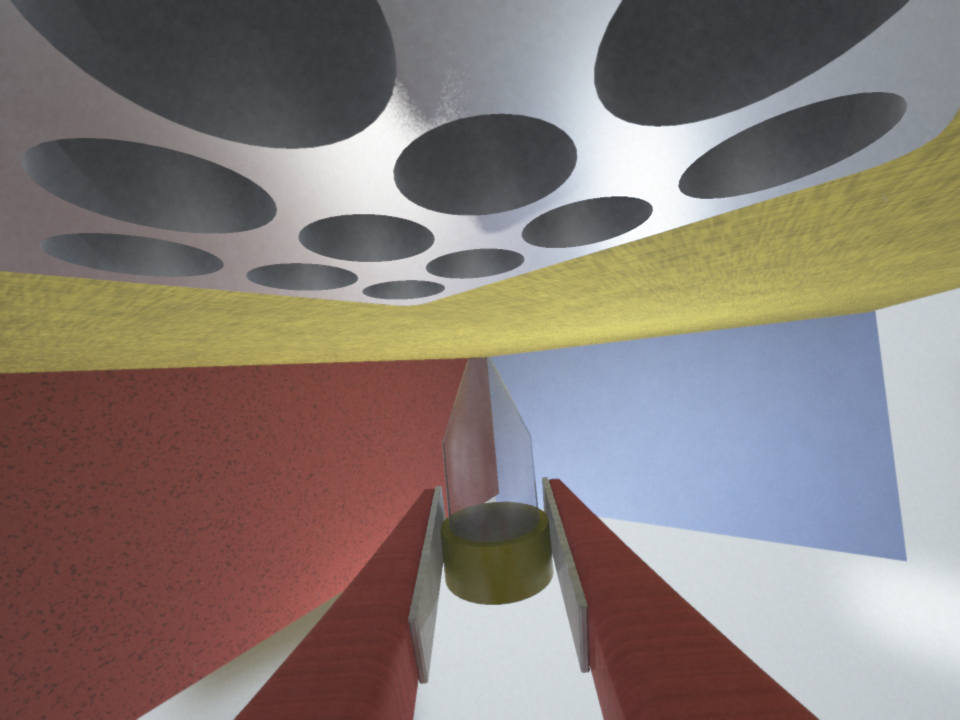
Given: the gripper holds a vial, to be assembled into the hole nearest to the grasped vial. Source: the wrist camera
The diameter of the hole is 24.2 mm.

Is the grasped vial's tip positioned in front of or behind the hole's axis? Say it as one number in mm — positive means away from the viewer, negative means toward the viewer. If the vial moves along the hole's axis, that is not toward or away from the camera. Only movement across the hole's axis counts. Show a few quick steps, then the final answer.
Tip at (479, 358), hole at (475, 265)
Gap along the axis ≈ 22.7 mm
Pushed straight in, it lands at (470, 264)
Its miss has a component of 1.0 px toward the viewer
Scale that way ≈ 1.19 px/mm
Offset = 1.0 / 1.19 = 0.8 mm
Answer: -0.8

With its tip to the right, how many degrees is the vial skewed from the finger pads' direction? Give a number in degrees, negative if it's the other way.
0

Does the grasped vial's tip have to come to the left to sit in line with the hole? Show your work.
Tip at (479, 358), hole at (475, 265)
Gap along the axis ≈ 22.7 mm
Pushed straight in, it lands at (470, 264)
Its miss has a component of 4.7 px to the left
Scale that way ≈ 4.11 px/mm
Offset = 4.7 / 4.11 = 1.1 mm
Answer: No

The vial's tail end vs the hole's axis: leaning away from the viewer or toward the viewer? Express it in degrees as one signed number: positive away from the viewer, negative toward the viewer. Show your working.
If it were straight, the vial would be seen about 88° from end-on
It's seen about 88° from end-on
Its tail end leans 88 - 88 = 0°
Answer: 0
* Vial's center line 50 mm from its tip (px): (498, 569)
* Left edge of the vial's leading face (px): (468, 359)
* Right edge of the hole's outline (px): (524, 261)
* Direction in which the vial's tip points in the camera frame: [-0.09, -1.00, 0.03]
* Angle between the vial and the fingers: 74 deg
